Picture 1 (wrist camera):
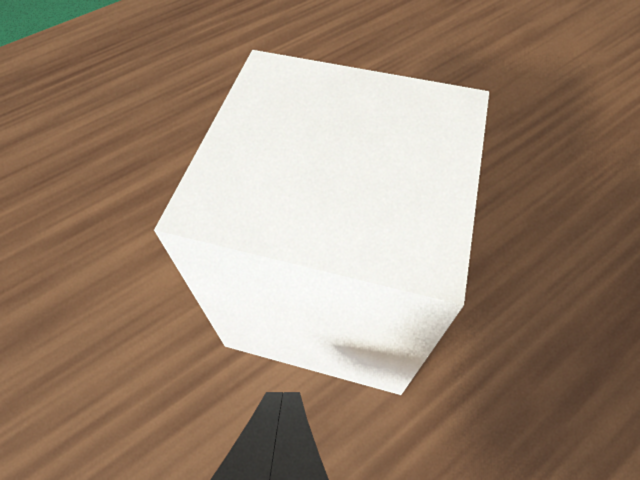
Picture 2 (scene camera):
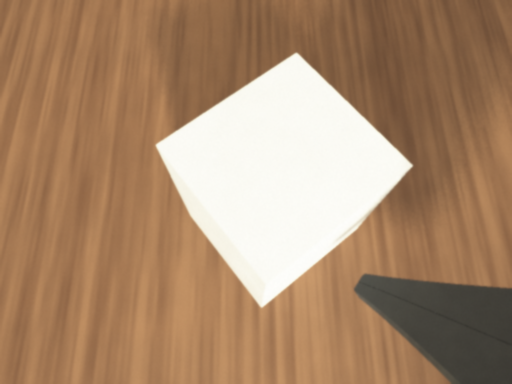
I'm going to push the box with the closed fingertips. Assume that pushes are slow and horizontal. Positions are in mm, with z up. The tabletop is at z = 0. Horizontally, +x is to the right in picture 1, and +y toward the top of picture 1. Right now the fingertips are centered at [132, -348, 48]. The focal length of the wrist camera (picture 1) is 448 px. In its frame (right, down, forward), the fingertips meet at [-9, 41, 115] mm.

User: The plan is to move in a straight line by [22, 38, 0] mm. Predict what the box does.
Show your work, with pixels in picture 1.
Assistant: The push goes from [283, 398] to [363, 264].
In picture 1, it goes mostly up.
The center of mass is at [334, 240]. Projected to the push's height, it's at [335, 230].
The push's line passes right of the center of mass.
Pushing up, right of the center of mass, turns it counterclockwise.
Answer: It slides, and turns counterclockwise by about 20° (seen from above).
